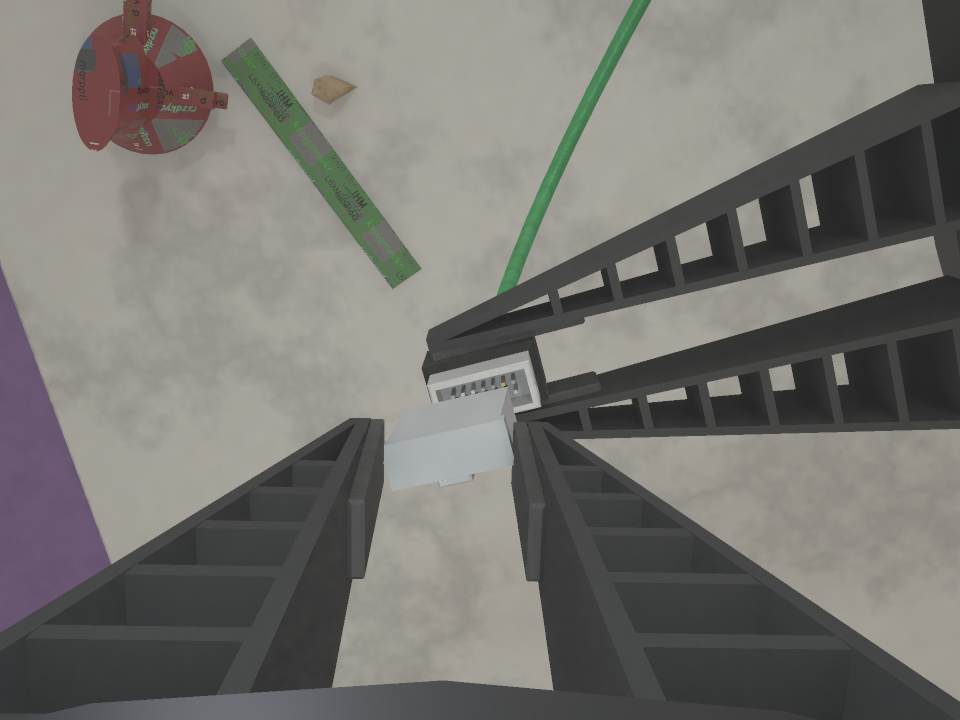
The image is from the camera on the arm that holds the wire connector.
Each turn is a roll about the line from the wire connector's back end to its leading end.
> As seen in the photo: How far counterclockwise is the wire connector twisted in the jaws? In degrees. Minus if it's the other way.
16.5

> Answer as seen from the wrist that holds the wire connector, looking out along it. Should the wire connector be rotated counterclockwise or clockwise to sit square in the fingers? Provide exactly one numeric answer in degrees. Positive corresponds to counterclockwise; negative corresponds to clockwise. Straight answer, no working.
-16.5

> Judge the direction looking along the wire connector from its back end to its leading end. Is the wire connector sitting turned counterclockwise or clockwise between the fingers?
counterclockwise
